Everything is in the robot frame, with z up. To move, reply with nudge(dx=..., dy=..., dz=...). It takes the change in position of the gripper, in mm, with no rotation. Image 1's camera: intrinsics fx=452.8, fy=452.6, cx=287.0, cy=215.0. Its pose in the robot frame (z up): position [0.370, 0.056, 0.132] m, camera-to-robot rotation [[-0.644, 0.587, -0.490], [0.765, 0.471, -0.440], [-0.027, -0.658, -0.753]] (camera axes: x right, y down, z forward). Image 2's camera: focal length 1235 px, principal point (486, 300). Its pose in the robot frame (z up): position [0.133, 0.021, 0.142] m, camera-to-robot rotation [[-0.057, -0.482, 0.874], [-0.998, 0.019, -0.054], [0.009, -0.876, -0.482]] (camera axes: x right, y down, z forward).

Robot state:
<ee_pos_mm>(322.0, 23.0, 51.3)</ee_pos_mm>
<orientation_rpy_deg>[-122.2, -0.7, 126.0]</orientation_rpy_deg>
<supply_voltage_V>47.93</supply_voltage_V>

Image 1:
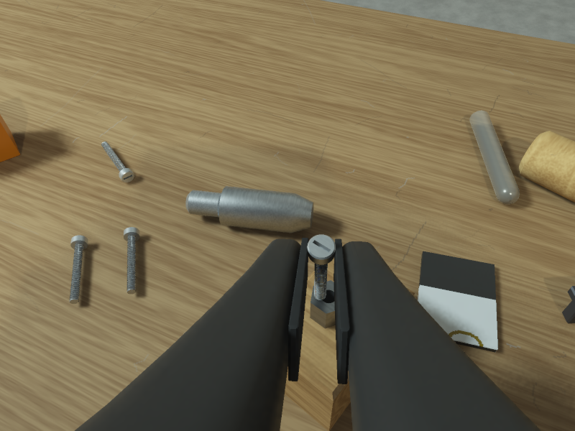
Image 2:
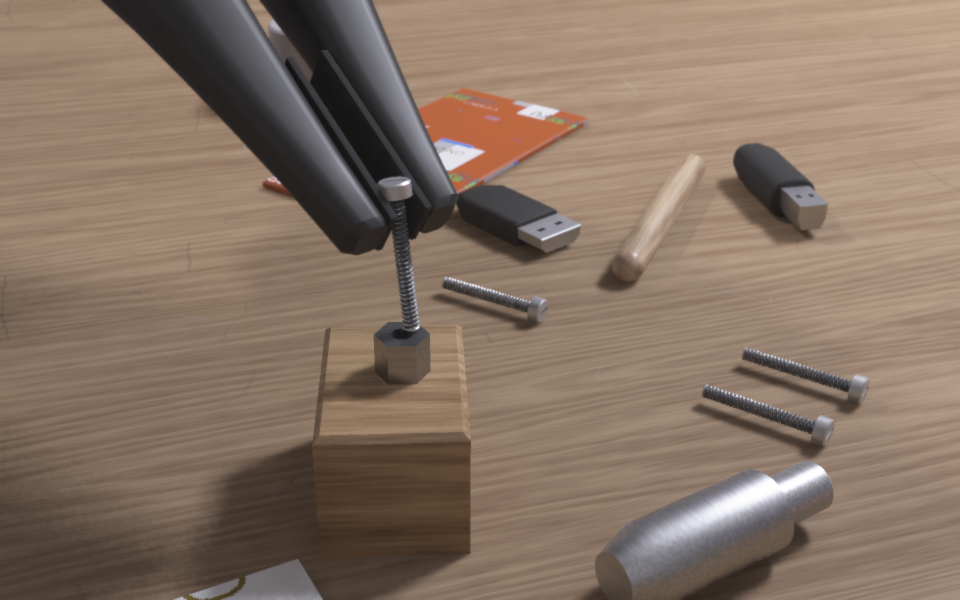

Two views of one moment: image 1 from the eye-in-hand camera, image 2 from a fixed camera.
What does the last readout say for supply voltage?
47.93 V
